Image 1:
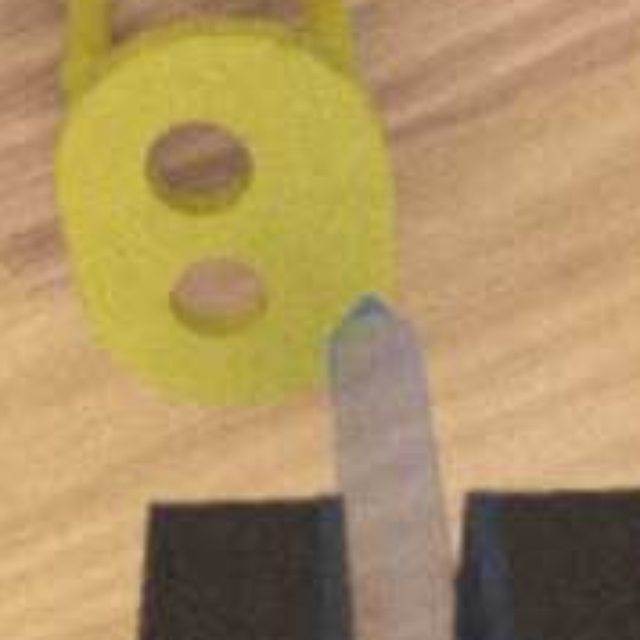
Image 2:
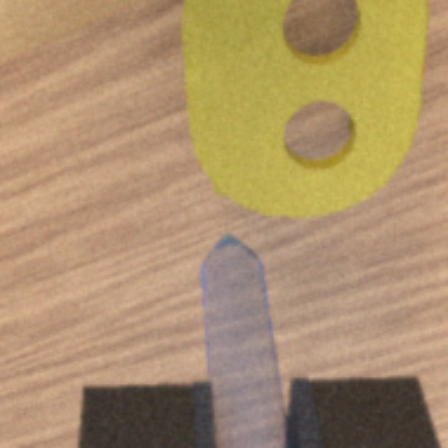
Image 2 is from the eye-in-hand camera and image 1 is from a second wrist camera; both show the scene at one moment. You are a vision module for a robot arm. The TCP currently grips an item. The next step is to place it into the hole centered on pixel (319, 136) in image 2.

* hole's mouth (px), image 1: (199, 170)
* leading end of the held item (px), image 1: (369, 304)
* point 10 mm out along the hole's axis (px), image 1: (201, 221)
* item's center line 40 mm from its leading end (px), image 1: (403, 616)
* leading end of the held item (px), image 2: (228, 240)
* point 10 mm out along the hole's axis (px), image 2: (325, 162)
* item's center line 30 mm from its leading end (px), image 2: (244, 381)
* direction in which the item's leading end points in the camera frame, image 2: [-0.05, -0.69, 0.72]
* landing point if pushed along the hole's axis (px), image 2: (224, 152)
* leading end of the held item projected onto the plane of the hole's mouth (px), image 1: (340, 140)

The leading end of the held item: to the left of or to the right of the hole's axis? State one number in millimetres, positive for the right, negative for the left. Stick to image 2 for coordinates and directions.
-16

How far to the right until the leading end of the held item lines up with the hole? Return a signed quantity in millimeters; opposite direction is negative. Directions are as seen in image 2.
16

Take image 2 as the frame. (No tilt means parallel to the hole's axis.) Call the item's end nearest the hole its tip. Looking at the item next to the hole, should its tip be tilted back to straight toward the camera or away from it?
Its tip should be tilted back away from the camera.

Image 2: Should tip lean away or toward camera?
away

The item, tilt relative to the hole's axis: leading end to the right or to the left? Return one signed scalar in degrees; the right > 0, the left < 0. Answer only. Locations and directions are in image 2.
-2

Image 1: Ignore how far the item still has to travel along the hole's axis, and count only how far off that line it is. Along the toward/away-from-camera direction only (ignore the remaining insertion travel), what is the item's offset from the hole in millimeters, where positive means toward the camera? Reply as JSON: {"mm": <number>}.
{"mm": 2}

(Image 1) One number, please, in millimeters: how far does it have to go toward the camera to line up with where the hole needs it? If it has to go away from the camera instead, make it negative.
-2 mm

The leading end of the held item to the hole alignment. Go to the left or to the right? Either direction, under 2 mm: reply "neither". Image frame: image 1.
left
